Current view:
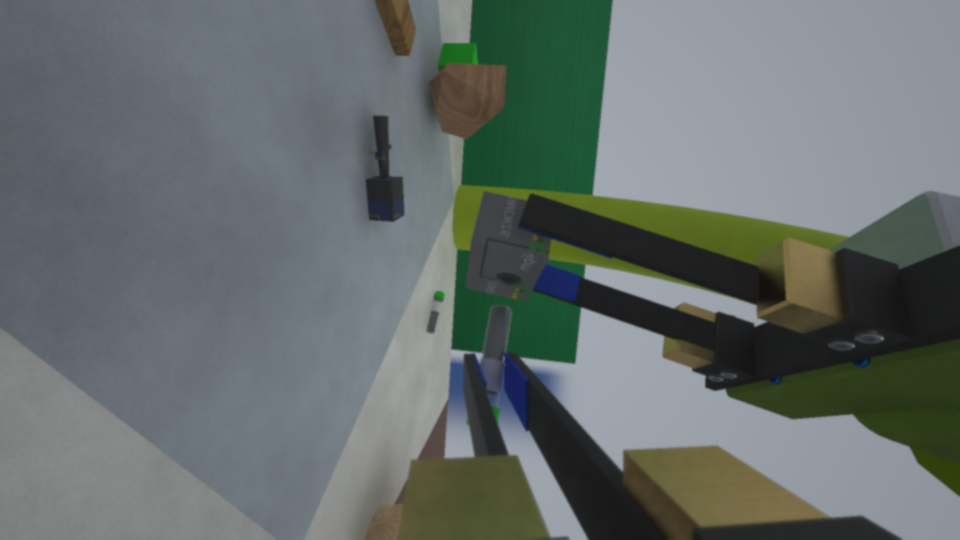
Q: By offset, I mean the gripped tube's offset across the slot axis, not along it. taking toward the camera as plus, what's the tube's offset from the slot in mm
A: -1.3 mm
